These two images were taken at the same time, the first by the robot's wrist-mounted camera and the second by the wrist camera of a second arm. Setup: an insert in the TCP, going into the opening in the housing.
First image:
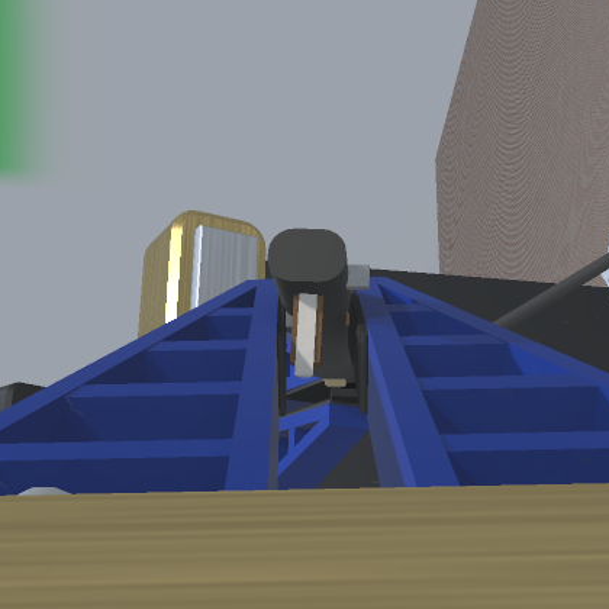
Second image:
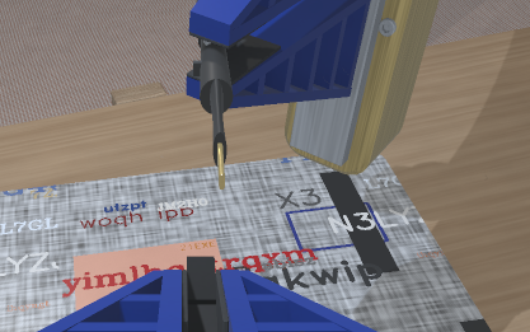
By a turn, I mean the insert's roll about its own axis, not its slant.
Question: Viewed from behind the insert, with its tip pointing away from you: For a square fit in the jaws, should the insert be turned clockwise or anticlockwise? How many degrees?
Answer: anticlockwise, 5°

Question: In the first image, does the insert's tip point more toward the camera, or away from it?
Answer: away
